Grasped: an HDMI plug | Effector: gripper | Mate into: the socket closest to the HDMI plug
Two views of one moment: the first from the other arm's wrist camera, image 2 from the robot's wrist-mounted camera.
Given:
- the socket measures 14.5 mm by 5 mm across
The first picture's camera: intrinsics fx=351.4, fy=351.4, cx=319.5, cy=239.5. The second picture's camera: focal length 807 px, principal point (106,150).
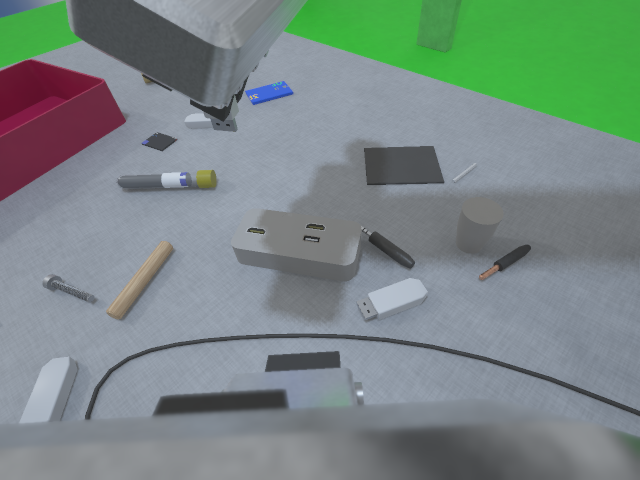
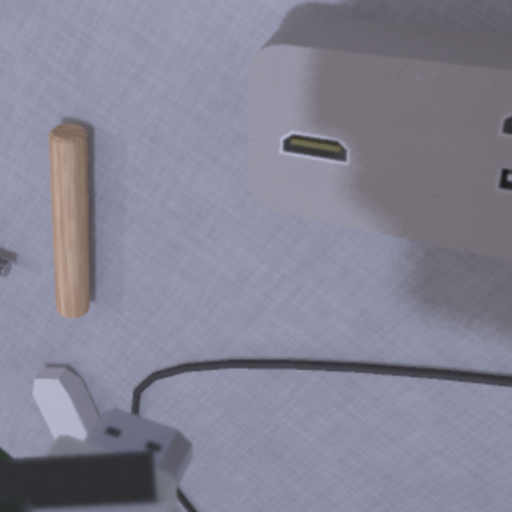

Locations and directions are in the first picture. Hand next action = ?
It's lined up and straight, so push it straight in.
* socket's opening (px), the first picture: (256,230)
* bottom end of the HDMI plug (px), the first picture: (226,129)
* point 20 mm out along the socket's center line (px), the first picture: (251,212)
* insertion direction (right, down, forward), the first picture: [0.06, 0.65, 0.76]
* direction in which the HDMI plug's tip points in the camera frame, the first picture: [0.06, 0.65, 0.76]
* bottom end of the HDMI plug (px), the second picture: (147,428)
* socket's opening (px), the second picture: (314,147)
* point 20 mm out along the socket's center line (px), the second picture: (288,190)
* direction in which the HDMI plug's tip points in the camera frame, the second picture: [0.47, -0.45, 0.76]
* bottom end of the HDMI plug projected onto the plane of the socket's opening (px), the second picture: (314,147)
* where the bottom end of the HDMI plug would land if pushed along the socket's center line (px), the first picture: (256,230)
